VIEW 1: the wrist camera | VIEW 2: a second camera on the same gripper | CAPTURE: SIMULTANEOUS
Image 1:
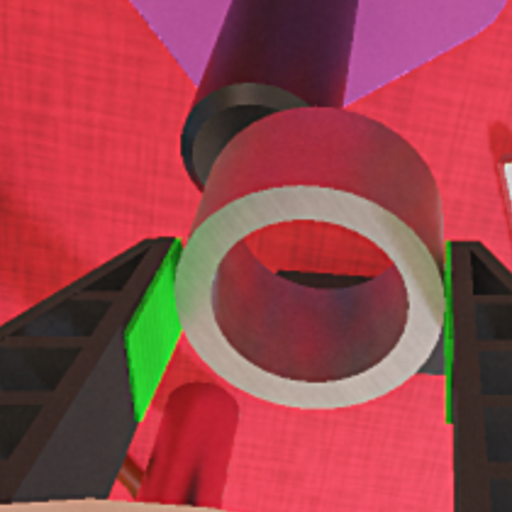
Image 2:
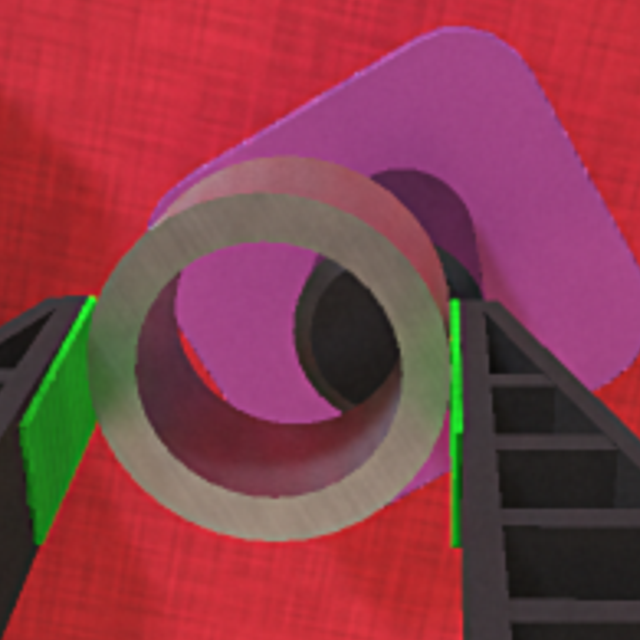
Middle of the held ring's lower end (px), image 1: (324, 216)
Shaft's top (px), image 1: (255, 161)
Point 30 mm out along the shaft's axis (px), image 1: (221, 293)
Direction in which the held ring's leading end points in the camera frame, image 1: [-0.01, -0.59, 0.81]
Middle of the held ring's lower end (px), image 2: (292, 313)
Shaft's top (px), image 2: (390, 336)
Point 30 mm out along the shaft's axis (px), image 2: (380, 416)
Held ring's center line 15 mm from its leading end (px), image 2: (276, 355)
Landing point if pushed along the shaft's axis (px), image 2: (298, 298)
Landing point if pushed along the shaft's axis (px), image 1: (328, 187)
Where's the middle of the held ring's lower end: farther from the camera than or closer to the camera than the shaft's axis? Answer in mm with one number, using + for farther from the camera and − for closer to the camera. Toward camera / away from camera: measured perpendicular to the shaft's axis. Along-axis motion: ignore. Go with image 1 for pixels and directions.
+1.4
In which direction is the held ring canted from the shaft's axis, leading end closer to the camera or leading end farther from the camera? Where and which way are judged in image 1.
Farther
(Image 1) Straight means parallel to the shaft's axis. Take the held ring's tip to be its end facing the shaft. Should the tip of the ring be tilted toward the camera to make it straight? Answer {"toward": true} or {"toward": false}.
{"toward": true}
